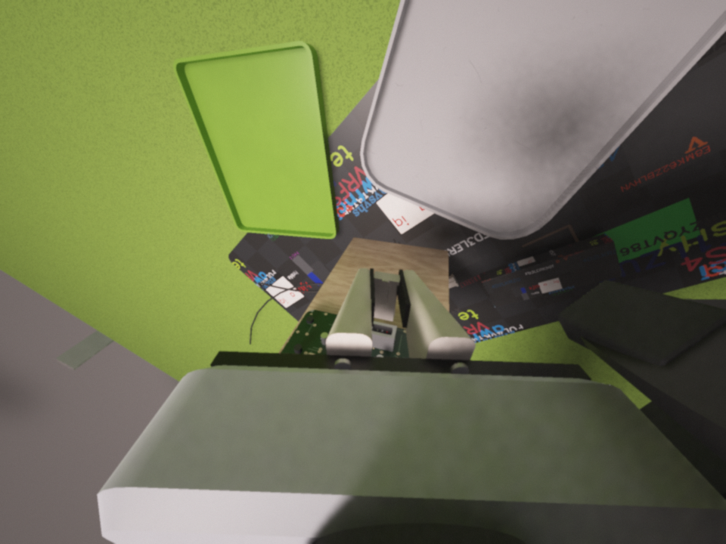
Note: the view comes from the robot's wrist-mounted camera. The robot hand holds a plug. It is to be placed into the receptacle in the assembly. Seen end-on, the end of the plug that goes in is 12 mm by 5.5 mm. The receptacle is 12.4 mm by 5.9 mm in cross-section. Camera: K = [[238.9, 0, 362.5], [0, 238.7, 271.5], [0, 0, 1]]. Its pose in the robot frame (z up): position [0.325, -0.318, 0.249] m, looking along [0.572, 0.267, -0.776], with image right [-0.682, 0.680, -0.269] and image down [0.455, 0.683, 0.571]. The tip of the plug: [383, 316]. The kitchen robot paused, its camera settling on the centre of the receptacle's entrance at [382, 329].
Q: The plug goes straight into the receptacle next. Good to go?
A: Yes. It's lined up and straight, so guide it straight in.
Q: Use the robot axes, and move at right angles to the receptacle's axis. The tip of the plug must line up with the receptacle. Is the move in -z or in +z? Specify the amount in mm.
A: 0.0 mm
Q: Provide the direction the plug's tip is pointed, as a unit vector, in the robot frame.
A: [0.71, 0.70, 0.00]
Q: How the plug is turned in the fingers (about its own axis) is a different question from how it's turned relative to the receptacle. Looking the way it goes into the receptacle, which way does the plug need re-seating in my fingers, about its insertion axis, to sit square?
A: Counterclockwise
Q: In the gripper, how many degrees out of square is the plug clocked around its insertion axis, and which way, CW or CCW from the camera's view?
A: 14° CW
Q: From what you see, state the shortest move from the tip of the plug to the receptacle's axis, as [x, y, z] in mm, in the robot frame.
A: [0.1, -0.1, 0.0]
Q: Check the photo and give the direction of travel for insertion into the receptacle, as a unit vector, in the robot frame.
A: [0.71, 0.70, 0.00]
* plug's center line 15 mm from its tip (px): [385, 297]
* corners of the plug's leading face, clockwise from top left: [374, 310], [394, 314], [393, 321], [372, 317]
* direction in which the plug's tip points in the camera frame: [-0.01, 0.80, 0.60]
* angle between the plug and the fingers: 85 degrees
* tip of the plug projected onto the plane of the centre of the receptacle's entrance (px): [382, 329]
